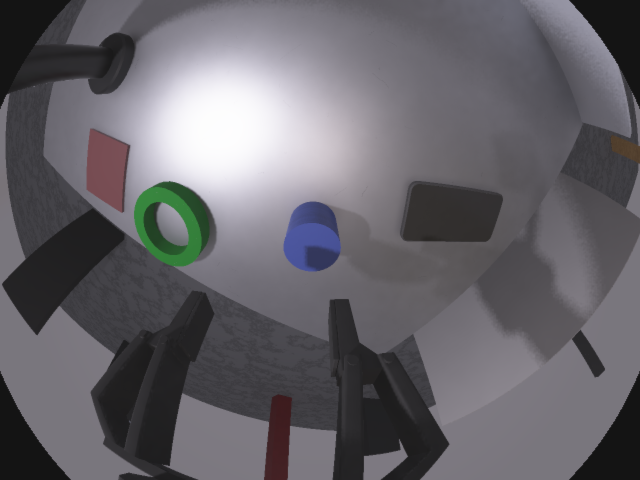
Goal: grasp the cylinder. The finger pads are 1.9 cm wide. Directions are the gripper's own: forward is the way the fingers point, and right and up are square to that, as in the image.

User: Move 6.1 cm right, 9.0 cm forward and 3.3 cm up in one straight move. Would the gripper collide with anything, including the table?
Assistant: No.
